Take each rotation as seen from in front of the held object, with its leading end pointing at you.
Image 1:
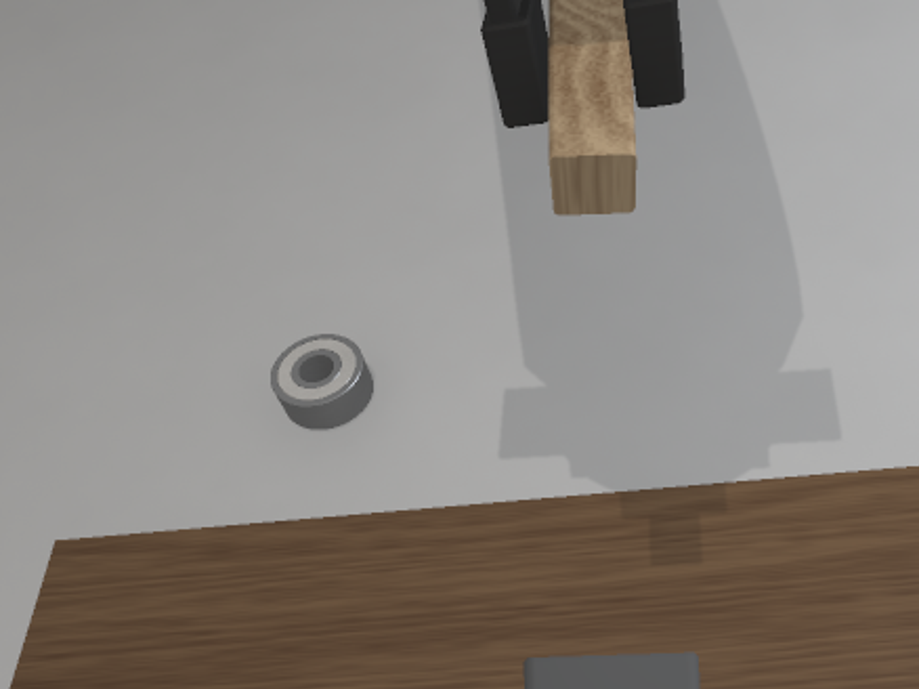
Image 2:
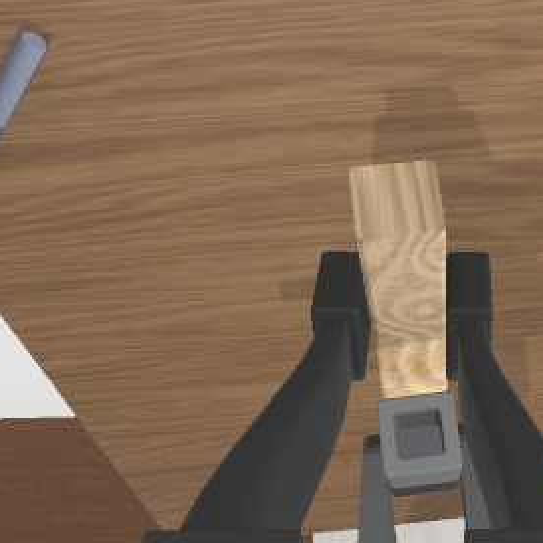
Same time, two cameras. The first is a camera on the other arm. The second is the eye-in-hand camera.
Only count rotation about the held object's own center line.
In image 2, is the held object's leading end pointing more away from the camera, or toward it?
Away
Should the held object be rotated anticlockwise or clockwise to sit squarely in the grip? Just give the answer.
Anticlockwise
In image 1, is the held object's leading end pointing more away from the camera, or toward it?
Toward
